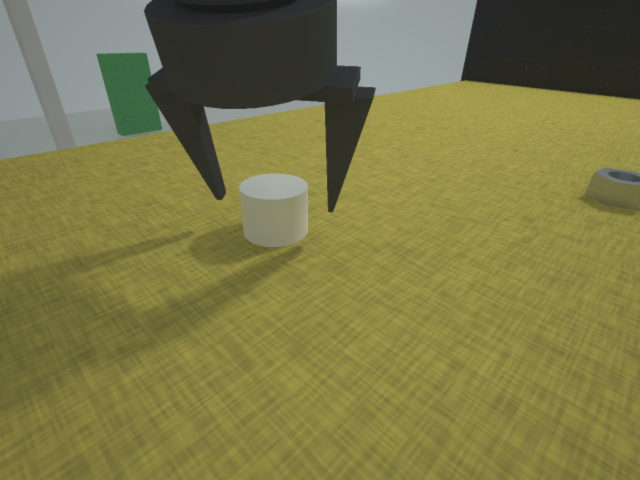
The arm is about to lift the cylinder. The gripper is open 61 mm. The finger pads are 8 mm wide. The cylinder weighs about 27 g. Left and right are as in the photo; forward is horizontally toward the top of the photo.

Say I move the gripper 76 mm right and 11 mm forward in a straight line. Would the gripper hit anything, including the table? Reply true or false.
true
